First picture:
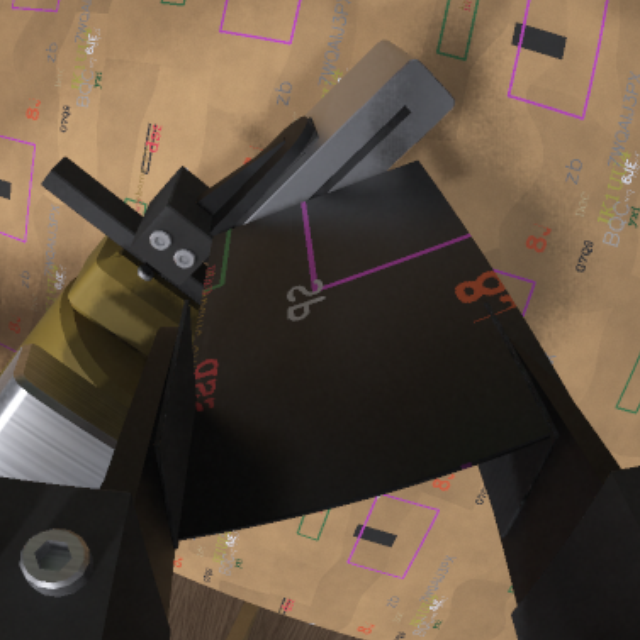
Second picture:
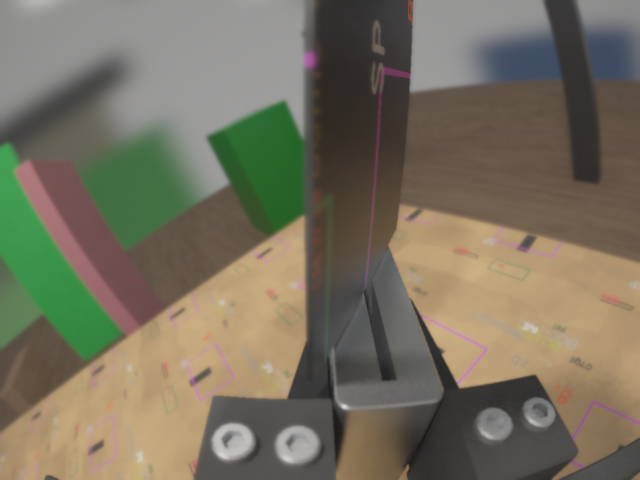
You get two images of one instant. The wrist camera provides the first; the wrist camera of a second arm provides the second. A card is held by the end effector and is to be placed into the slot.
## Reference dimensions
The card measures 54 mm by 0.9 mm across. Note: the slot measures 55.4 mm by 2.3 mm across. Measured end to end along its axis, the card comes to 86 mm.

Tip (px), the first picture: (314, 199)
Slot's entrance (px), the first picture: (326, 187)
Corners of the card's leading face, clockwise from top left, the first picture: (218, 233), (412, 161), (413, 164), (219, 236)
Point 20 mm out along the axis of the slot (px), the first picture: (334, 223)
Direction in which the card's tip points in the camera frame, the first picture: [0.00, -0.48, 0.88]
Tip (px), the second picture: (366, 282)
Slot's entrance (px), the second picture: (365, 276)
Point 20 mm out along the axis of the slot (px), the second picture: (373, 186)
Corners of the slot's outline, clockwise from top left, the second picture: (347, 221), (355, 221), (397, 379), (382, 380)
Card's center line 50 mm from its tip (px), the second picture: (384, 10)
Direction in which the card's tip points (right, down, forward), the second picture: [-0.01, 0.88, 0.47]
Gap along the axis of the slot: 1.2 mm
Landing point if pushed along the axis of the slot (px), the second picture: (366, 286)
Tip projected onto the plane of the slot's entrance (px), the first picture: (314, 197)
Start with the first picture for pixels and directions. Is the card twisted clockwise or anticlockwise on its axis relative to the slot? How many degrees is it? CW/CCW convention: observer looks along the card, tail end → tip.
Clockwise, 25°
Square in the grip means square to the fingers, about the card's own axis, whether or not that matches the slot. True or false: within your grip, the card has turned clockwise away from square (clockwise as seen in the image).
False
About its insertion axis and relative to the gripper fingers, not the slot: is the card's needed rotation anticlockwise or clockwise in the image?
clockwise
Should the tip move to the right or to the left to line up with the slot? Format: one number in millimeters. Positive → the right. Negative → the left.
3.4
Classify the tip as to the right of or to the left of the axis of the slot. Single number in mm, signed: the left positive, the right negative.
3.4
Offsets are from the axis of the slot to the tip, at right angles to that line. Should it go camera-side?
Yes.
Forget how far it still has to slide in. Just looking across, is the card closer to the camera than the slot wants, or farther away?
farther away
